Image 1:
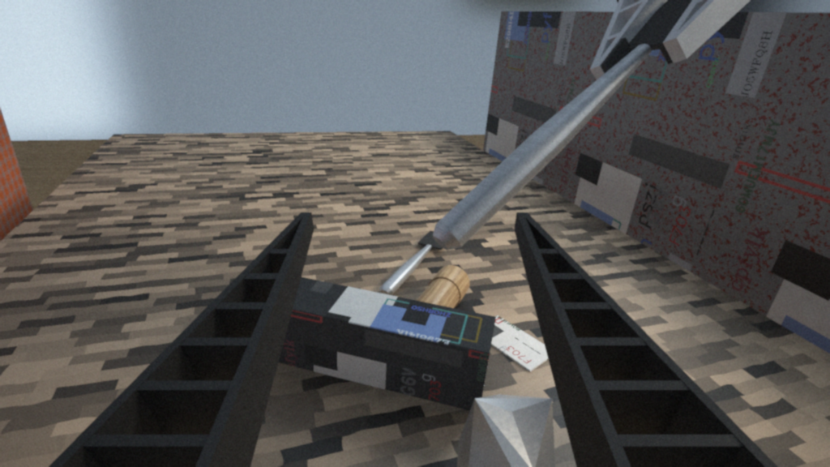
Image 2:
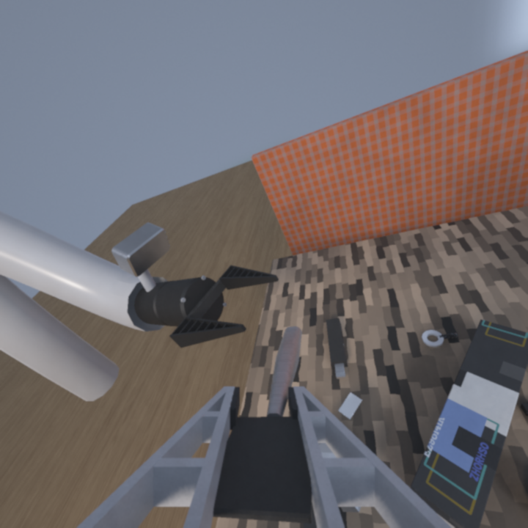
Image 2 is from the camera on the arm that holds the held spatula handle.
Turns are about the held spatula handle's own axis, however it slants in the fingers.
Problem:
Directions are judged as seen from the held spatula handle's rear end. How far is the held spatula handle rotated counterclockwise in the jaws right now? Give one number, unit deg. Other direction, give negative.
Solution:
7
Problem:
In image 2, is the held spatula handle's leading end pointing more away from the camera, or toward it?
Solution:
away
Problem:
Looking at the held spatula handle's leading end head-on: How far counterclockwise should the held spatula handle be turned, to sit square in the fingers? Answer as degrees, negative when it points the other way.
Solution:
7
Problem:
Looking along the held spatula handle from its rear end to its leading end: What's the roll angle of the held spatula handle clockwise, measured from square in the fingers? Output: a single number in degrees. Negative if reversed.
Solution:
-7
